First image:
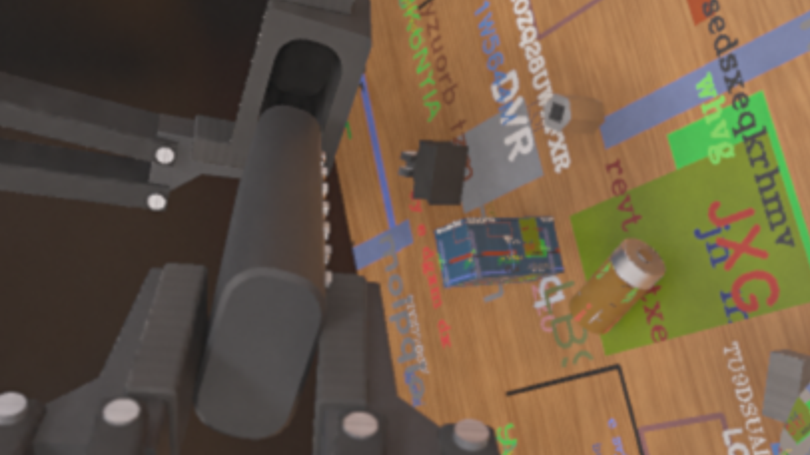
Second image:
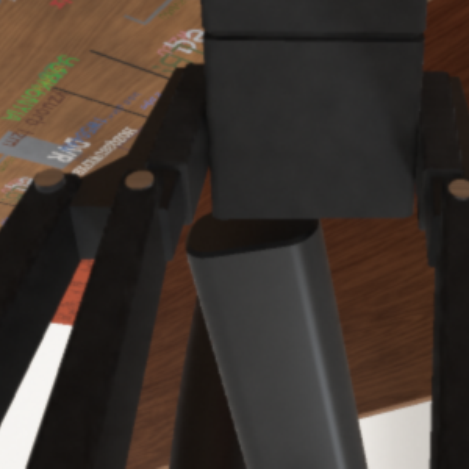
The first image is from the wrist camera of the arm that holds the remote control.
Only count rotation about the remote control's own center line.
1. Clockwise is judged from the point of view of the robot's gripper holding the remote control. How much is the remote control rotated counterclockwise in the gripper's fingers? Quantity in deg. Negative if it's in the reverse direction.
-14
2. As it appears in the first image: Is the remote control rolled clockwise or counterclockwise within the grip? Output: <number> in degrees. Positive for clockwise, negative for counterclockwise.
14
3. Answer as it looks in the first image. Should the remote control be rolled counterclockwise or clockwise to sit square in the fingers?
Counterclockwise
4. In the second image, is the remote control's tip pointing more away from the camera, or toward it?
Toward
